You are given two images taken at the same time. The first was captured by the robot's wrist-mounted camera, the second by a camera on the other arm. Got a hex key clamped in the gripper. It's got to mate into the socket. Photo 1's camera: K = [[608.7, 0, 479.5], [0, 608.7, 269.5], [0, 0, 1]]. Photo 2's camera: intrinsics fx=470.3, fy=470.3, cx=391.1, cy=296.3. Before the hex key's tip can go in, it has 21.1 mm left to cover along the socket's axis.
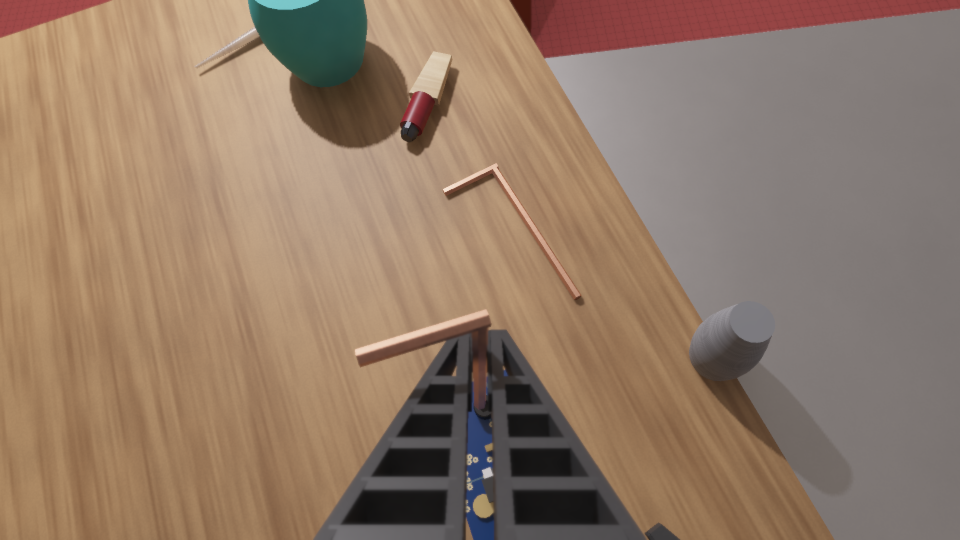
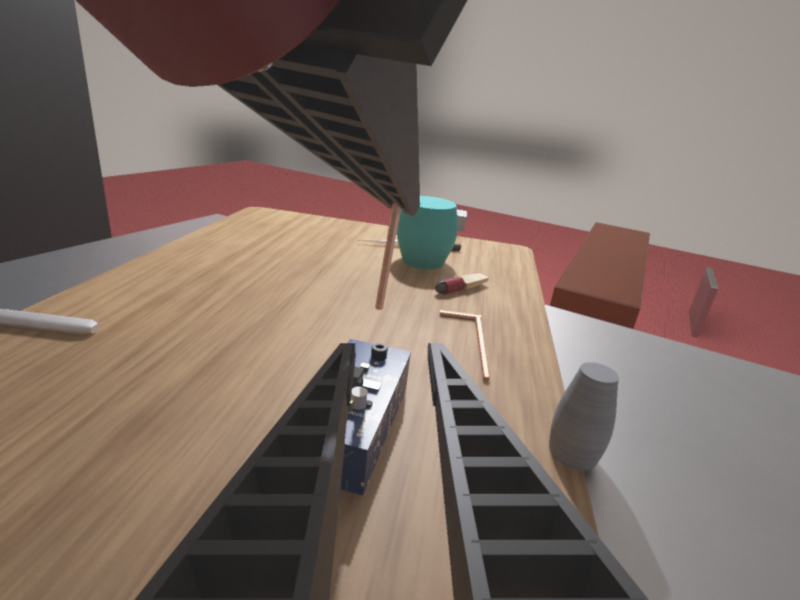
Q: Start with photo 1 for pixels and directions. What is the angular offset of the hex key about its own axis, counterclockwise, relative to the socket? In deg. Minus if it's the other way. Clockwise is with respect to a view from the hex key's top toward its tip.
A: -1
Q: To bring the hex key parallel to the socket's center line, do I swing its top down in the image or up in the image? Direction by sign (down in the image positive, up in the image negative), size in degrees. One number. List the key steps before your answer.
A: Tip at (479, 404)
50 mm back along its center line: (479, 355)
If it were straight, that would be at (466, 363)
The difference has a component of 7.6 px up in the image
At about 4.08 px/mm, that's 7.6 / 4.08 = 1.9 mm
Its top leans asin(1.9 / 50) = 2° that way, so its tip points down in the image
Answer: 2
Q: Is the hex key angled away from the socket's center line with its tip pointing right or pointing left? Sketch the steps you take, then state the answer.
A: Tip at (479, 404)
50 mm back along its center line: (479, 355)
If it were straight, that would be at (466, 363)
The difference has a component of 13.3 px right
At about 4.17 px/mm, that's 13.3 / 4.17 = 3.2 mm
Its top leans asin(3.2 / 50) = 4° that way, so its tip points left
Answer: left
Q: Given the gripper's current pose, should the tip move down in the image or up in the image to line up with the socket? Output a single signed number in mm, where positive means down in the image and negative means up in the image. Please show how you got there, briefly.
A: Tip at (479, 404), socket at (484, 405)
Gap along the axis ≈ 21.1 mm
Pushed straight in, it lands at (483, 416)
Its miss has a component of 10.4 px down in the image
Scale that way ≈ 2.91 px/mm
Offset = 10.4 / 2.91 = 3.6 mm
Answer: -3.6
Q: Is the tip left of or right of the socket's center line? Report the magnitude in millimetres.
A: 0.2 mm left
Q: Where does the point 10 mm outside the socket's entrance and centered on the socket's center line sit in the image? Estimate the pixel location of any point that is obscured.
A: (482, 399)
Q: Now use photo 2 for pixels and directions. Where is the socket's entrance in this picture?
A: (379, 346)
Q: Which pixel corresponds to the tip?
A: (378, 308)
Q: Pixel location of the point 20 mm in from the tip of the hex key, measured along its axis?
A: (386, 266)
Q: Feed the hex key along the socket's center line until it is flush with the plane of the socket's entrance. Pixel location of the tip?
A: (375, 349)
